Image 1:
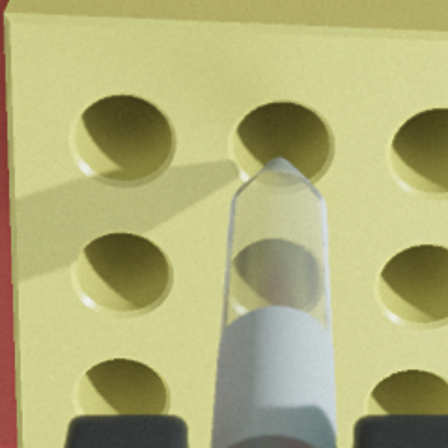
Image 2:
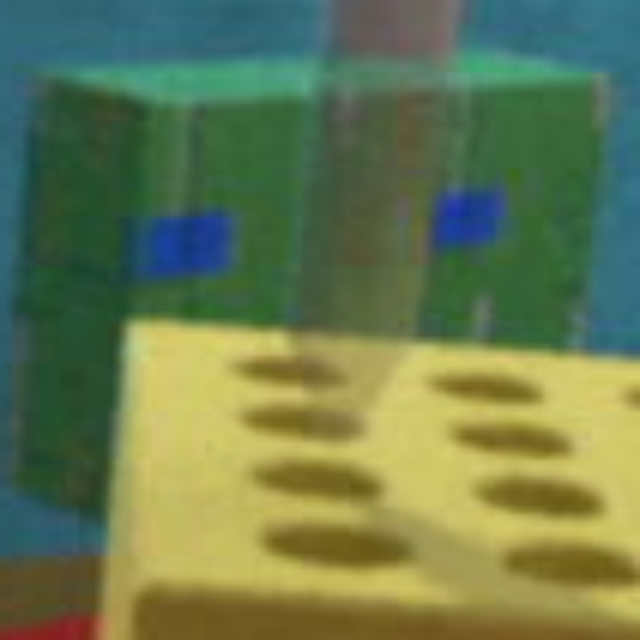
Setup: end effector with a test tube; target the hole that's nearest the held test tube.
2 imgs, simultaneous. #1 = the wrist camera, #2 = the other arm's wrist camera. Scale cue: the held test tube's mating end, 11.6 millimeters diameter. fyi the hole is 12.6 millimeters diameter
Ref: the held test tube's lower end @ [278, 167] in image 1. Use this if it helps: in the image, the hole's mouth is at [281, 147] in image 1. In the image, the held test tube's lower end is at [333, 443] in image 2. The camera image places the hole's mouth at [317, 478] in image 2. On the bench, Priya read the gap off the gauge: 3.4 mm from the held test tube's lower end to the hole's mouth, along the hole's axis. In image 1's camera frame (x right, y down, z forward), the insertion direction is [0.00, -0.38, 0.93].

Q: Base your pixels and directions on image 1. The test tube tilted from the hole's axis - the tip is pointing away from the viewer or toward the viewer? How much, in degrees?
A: Toward, 2°
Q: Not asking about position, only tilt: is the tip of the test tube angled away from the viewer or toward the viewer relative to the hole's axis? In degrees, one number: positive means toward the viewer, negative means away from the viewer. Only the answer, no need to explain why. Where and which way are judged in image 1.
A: +2
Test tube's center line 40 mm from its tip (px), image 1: [274, 380]
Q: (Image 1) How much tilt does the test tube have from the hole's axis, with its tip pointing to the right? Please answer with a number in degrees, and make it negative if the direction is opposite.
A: +1
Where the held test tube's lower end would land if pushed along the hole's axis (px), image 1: [278, 154]
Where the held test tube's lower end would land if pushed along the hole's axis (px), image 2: [329, 480]
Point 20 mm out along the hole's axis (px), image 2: [339, 261]
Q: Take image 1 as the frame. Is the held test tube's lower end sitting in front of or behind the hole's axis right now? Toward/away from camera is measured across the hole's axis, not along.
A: Behind
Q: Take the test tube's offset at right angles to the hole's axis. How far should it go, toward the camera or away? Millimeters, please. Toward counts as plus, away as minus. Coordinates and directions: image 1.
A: +1 mm
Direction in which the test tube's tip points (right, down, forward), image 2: [-0.12, 0.98, 0.18]
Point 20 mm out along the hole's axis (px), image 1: [282, 231]
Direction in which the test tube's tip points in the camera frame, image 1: [0.01, -0.40, 0.92]
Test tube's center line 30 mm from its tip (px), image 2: [376, 116]
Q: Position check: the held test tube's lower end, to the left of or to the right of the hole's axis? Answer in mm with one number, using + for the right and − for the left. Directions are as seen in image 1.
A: 0
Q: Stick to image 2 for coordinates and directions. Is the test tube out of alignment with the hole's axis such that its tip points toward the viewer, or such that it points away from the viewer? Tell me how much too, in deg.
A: Away, 1°
